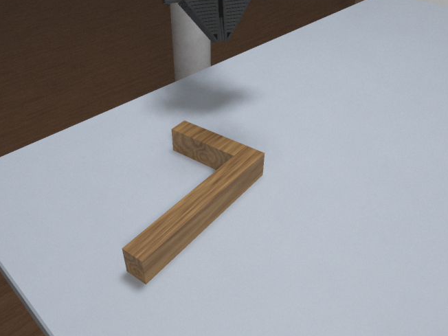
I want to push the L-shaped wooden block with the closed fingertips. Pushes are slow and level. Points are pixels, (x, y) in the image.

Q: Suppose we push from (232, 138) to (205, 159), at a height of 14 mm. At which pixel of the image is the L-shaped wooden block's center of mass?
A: (204, 185)

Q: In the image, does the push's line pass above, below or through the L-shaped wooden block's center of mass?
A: Above it

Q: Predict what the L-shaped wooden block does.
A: It slides, and turns counterclockwise by about 10° (seen from above).
